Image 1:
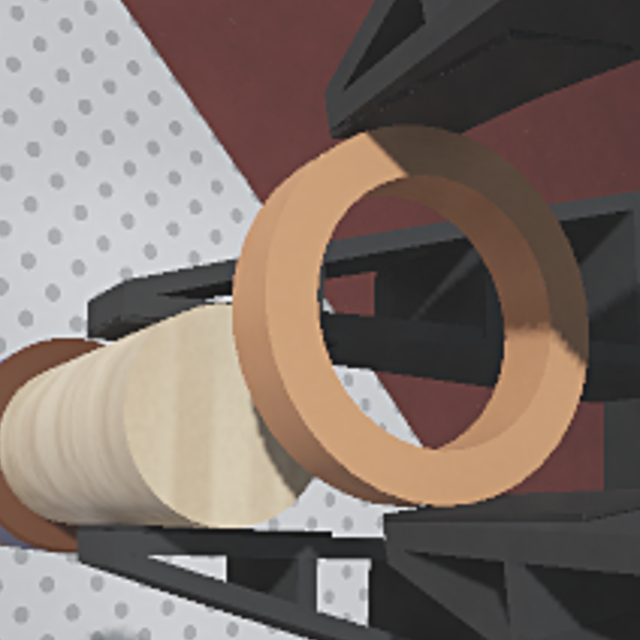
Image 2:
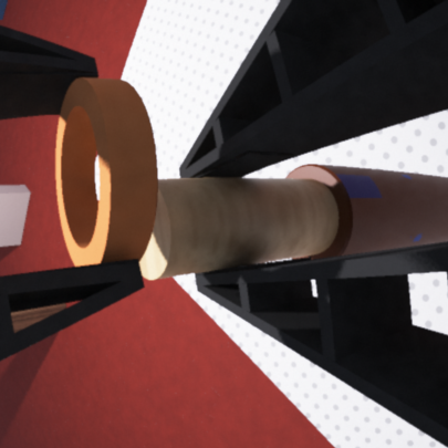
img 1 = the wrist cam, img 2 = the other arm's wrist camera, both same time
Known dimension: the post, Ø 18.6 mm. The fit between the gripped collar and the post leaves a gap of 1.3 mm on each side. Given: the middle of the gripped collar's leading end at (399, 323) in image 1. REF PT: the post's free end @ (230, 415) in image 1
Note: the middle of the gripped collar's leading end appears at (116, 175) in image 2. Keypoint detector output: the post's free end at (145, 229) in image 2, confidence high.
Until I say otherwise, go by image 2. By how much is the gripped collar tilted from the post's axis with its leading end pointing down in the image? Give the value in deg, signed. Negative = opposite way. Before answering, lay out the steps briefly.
Leading end at (116, 175)
10 mm back along its center line: (52, 178)
If it were straight, that would be at (53, 178)
The difference has a component of 0.0 px down in the image
At about 6.81 px/mm, that's 0.0 / 6.81 = 0.0 mm
Its rear end leans asin(0.0 / 10) = 0° that way
=> 0

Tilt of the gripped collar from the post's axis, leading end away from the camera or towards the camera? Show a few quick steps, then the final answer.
If it were straight, the gripped collar would be seen about 67° from end-on
It's seen about 69° from end-on
Its rear end leans 69 - 67 = 2° away from the camera, so its leading end points towards the camera
=> Towards

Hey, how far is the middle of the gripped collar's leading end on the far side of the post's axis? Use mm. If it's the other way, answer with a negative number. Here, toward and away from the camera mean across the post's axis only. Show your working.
Image 2: leading end at (116, 175), post at (145, 229)
Image 1: leading end at (399, 323), post at (230, 415)
Let g be the gap along the axis, d the offset away from image 2's camera, and s the offset downward in image 2
s ≈ -9.4 mm
In image 2 it looks 3.7 mm out along the axis: 0.9 g + 0.44 d + 0.03 s = 3.7
In image 1 it looks 14.7 mm out along the axis: 0.43 g - 0.82 d - 0.38 s = 14.7
Solving: g = 8.8 mm, d = -9.0 mm
=> -9.0

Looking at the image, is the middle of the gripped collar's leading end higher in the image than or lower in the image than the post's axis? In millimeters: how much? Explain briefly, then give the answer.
Leading end at (116, 175), post at (145, 229)
Gap along the axis ≈ 8.8 mm
Pushed straight on, it lands at (166, 174)
Its miss has a component of 54.0 px up in the image
Scale that way ≈ 5.77 px/mm
Offset = 54.0 / 5.77 = 9.4 mm
=> 9.4 mm higher
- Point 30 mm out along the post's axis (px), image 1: (443, 375)
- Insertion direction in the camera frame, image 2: [0.89, -0.12, 0.45]
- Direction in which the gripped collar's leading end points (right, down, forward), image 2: [0.90, -0.12, 0.41]
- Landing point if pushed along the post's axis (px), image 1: (343, 338)
